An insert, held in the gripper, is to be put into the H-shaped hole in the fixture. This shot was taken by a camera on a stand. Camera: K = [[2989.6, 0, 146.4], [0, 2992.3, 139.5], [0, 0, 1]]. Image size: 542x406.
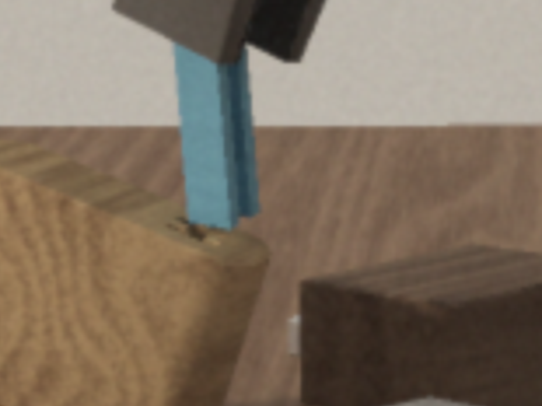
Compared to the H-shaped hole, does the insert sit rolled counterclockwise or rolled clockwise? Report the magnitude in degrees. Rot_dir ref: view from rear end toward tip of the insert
Unclear from this view: probably between 17.0° clockwise and 15.0° counterclockwise. A closer look or another angle would help.
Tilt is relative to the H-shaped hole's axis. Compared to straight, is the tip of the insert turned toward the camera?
No
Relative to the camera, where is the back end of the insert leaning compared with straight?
Toward the camera
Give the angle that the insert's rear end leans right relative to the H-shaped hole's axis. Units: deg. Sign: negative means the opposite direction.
-20.9
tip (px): (224, 219)
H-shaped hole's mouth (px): (198, 231)
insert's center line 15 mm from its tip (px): (217, 136)
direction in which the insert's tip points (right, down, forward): [0.09, 0.94, 0.32]
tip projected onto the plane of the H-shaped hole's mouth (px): (220, 231)
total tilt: 21.8°
